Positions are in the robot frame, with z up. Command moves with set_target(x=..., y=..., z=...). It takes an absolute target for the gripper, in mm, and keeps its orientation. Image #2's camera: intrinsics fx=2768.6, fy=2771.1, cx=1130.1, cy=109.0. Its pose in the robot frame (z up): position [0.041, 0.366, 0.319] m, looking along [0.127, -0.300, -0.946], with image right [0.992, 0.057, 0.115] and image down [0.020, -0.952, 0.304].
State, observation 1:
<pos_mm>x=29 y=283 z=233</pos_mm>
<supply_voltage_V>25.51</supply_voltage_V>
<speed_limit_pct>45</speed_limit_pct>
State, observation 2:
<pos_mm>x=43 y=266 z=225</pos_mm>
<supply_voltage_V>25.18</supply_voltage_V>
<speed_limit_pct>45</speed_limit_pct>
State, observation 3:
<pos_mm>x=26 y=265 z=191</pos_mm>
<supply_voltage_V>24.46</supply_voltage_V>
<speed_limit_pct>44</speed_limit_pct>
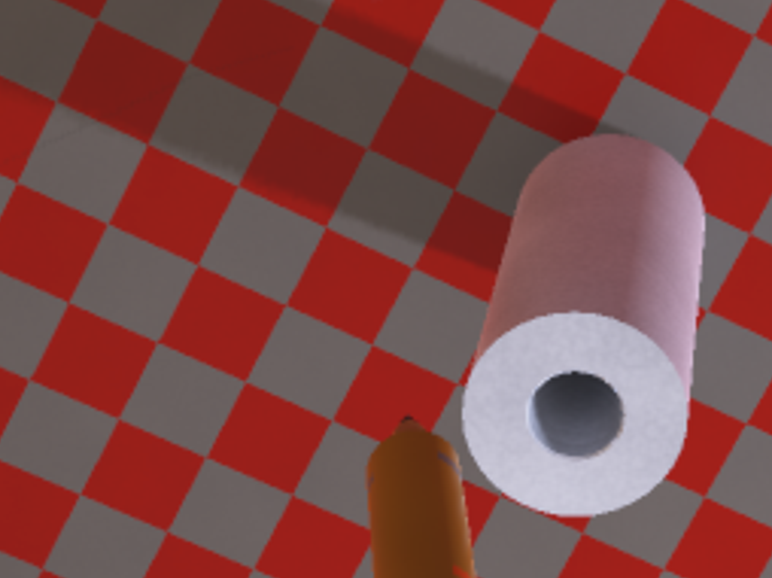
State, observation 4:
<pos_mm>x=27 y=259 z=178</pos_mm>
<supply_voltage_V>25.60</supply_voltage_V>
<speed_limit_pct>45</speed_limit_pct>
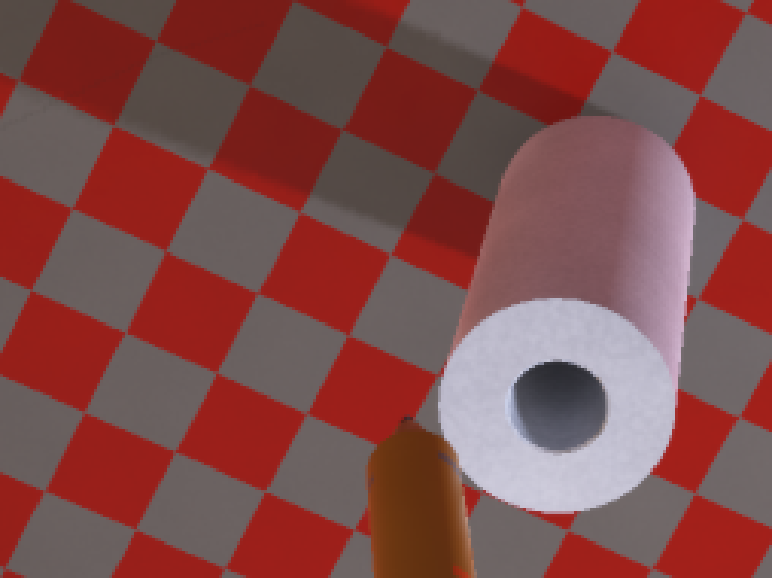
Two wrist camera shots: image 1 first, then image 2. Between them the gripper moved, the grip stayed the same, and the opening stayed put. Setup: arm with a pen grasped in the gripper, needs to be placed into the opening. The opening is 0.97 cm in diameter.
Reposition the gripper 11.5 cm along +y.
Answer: set_target(x=27, y=374, z=178)
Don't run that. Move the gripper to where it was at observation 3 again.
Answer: set_target(x=26, y=265, z=191)
